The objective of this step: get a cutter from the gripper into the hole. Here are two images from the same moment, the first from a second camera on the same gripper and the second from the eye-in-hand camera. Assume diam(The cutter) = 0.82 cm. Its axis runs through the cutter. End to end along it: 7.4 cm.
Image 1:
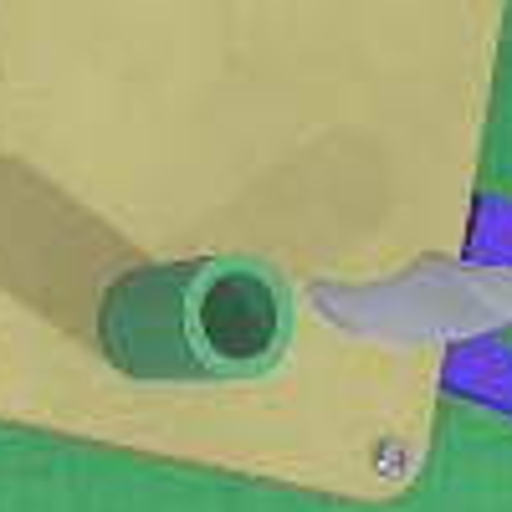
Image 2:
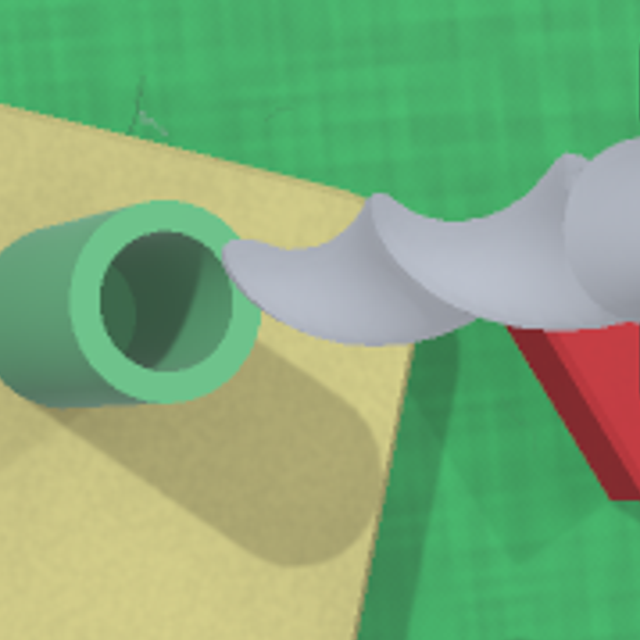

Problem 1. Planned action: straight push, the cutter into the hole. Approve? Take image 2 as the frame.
Yes. It's lined up and straight, so push it straight in.
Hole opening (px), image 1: x=239, y=315
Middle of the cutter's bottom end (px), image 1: x=339, y=306
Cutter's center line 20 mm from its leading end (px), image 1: x=472, y=292
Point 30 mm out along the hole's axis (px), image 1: x=411, y=298
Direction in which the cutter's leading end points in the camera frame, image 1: [-0.46, 0.00, 0.89]
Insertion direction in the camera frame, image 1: [-0.46, 0.00, 0.89]
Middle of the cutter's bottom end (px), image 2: x=279, y=284
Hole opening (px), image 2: x=166, y=301
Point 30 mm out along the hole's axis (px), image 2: x=362, y=272
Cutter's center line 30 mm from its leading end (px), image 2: x=525, y=248
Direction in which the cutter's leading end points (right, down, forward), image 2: [-0.22, 0.00, 0.98]
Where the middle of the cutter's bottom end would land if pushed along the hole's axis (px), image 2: x=165, y=301
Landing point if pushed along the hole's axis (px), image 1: x=240, y=315
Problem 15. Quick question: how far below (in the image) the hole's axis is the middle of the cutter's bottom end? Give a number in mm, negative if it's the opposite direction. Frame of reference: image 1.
0
